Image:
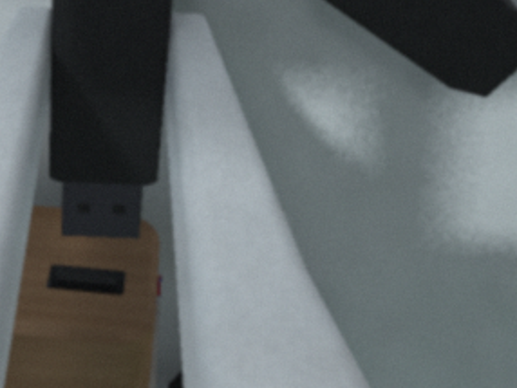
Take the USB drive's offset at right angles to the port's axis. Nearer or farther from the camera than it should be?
nearer

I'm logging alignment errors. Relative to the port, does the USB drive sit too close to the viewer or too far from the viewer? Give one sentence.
It sits too close to the viewer.

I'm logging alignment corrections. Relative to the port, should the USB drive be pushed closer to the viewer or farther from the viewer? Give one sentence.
It should be pushed farther from the viewer.

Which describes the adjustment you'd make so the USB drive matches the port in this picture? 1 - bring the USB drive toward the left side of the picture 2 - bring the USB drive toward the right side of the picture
1

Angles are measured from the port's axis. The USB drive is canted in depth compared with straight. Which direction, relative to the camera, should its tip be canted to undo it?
Away from the camera

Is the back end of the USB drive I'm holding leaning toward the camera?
No.

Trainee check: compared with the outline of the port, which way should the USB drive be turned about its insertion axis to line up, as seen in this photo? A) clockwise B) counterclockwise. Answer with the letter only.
A

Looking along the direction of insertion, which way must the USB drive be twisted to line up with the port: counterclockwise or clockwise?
clockwise

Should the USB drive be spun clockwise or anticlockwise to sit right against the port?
clockwise
